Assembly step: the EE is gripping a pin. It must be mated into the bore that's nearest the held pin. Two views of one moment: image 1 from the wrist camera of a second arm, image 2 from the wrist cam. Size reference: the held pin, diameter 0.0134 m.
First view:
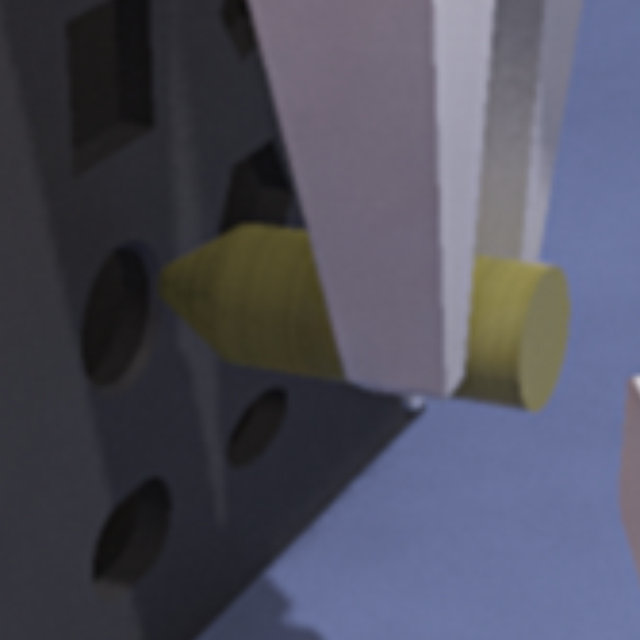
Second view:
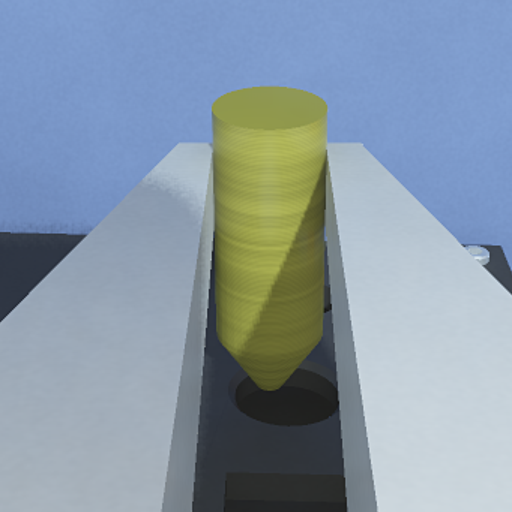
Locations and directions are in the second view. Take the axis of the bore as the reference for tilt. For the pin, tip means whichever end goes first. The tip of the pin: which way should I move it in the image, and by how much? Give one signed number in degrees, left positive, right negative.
2°
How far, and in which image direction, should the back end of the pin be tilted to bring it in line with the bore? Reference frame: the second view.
2° to the right
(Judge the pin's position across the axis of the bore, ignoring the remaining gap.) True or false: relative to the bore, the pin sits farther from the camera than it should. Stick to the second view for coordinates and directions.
False
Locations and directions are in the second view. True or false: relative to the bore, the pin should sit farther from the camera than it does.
True
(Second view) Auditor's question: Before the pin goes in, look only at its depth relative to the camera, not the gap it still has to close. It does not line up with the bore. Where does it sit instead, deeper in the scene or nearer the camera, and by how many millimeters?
Nearer the camera, 3.6 mm
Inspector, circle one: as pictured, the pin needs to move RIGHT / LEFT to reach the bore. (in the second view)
Right
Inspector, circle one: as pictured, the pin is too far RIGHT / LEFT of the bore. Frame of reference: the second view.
Left
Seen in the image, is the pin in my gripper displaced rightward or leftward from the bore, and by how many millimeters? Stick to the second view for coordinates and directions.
Leftward, 2.4 mm
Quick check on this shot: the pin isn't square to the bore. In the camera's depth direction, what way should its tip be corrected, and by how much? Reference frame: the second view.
Toward the camera, 2°
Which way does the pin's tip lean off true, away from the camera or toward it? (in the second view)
Away
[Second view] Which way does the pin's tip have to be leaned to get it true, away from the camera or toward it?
Toward
